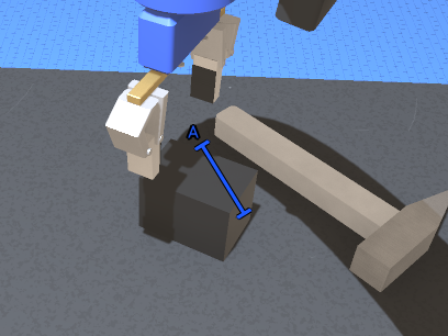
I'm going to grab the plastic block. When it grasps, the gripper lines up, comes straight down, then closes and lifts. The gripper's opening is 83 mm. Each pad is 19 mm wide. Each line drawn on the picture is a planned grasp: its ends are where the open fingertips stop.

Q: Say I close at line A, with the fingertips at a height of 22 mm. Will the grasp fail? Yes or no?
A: Yes
